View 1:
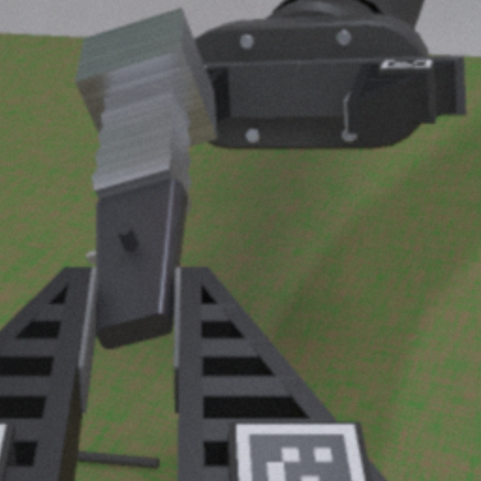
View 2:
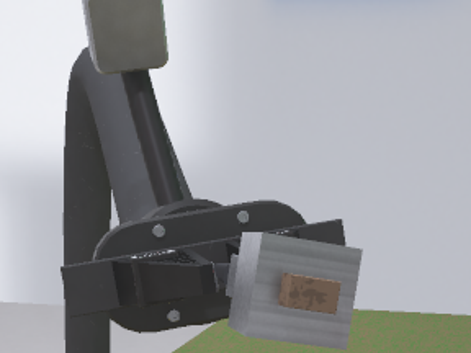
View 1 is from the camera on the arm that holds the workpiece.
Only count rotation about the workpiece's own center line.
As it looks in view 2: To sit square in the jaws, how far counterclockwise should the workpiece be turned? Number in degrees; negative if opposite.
18.7
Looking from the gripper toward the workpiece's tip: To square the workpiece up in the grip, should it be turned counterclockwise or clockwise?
Clockwise
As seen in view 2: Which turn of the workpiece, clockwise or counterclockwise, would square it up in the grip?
Counterclockwise
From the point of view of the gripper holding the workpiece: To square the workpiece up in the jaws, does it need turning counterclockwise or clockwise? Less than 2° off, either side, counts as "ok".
Clockwise
